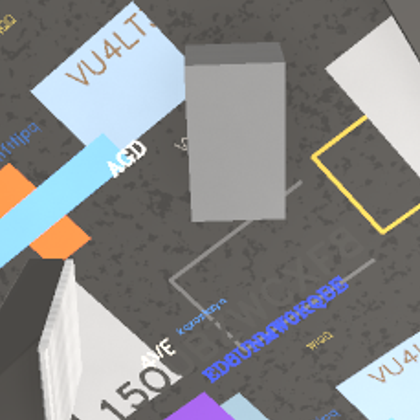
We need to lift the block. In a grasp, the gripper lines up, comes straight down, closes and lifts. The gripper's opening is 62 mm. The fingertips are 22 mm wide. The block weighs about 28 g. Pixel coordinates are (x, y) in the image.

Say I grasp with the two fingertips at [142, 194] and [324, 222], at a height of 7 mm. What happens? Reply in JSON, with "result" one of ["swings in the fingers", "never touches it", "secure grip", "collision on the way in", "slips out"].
{"result": "secure grip"}
